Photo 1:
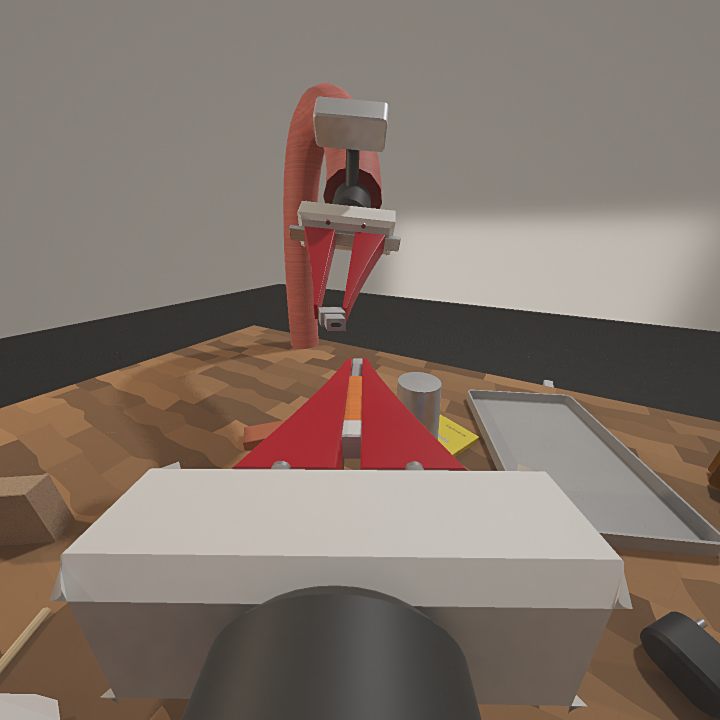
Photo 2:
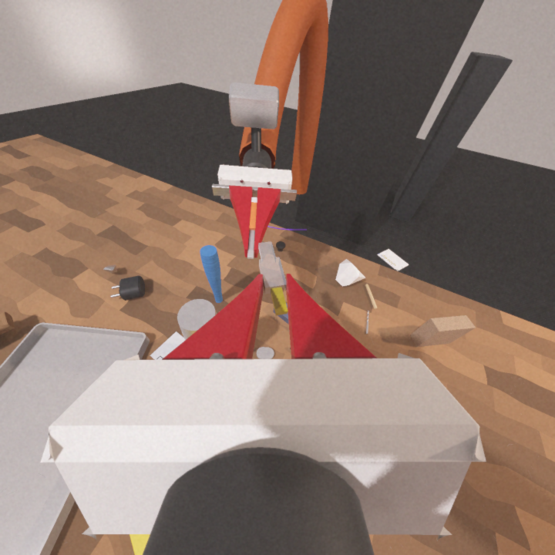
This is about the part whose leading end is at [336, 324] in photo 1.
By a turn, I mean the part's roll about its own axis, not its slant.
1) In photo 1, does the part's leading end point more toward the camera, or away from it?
Toward
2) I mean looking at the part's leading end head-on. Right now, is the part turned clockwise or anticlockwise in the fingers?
Anticlockwise
